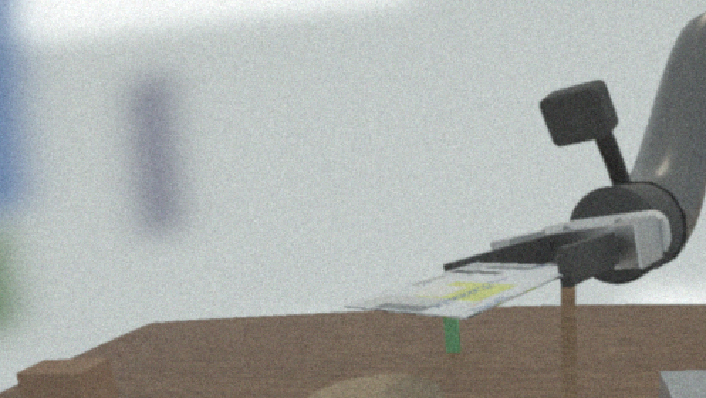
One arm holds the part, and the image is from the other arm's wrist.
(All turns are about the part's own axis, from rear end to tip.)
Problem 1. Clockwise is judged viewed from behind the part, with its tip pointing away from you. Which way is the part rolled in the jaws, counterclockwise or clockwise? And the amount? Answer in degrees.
counterclockwise, 8 degrees
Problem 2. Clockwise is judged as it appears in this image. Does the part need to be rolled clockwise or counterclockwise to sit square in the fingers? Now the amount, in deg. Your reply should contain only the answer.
counterclockwise, 8 degrees
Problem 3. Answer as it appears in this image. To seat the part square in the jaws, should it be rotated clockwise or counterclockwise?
counterclockwise
